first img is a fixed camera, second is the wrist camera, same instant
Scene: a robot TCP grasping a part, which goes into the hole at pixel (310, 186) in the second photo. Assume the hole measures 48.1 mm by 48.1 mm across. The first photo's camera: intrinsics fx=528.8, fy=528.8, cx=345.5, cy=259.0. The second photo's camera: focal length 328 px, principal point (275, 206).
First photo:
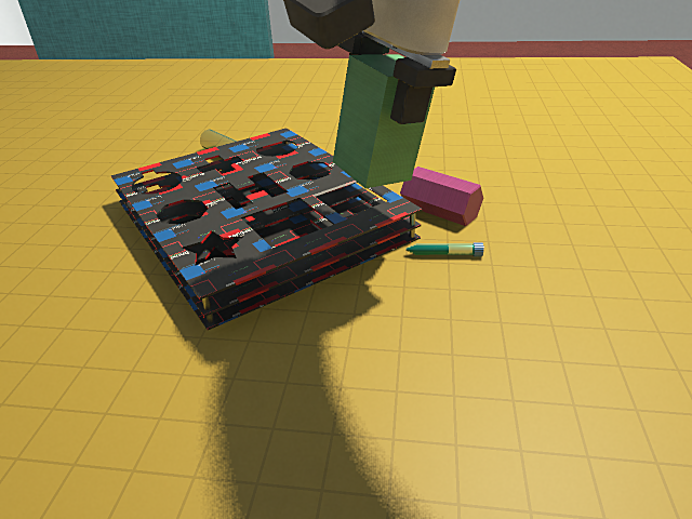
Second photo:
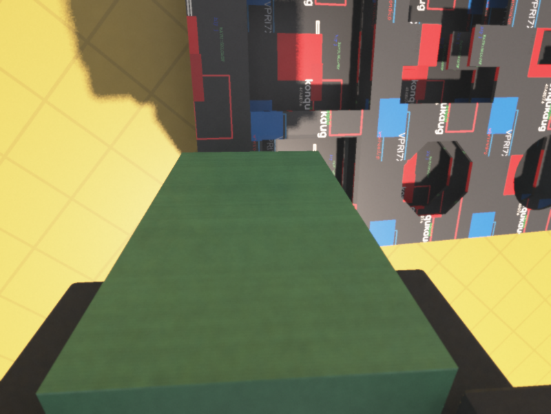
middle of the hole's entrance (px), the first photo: (351, 197)
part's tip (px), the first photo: (371, 171)
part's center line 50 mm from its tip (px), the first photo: (383, 112)
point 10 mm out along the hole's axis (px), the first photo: (350, 187)
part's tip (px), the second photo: (252, 211)
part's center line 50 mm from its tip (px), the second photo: (254, 308)
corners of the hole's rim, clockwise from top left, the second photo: (262, 140), (357, 137), (352, 227), (264, 234)
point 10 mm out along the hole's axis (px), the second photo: (316, 191)
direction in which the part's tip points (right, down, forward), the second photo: [-0.07, -0.45, 0.89]
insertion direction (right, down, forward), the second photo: [-0.19, -0.29, 0.94]
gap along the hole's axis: 39.6 mm
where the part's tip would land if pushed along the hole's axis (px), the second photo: (242, 187)
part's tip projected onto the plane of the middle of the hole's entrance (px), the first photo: (372, 213)
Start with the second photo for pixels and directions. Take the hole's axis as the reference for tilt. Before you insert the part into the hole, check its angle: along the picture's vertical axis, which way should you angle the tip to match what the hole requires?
Down
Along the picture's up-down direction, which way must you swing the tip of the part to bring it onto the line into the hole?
Downward
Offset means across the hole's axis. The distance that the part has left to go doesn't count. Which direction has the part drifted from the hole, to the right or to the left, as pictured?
It has drifted to the left.
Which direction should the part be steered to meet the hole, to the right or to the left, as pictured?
It should be steered to the right.
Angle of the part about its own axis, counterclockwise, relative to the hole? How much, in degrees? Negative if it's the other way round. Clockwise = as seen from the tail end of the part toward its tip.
0
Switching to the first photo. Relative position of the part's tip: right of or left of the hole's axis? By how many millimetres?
right, 18.1 mm
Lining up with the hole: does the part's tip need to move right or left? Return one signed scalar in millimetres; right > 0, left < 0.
-18.1
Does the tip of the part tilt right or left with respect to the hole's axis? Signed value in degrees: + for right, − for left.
-11
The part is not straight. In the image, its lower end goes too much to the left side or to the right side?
left
